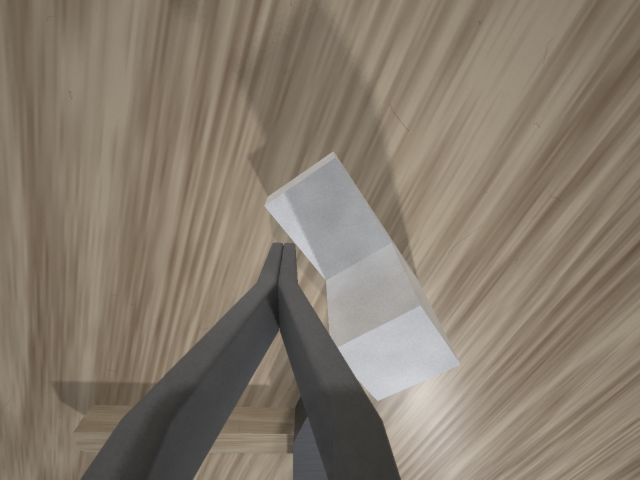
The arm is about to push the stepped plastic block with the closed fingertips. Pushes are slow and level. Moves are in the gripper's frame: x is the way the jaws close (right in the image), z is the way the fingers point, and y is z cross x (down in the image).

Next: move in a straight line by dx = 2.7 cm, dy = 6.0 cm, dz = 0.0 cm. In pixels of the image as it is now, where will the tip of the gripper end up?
(343, 373)

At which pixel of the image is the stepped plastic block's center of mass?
(370, 288)

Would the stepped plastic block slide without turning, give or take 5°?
No.
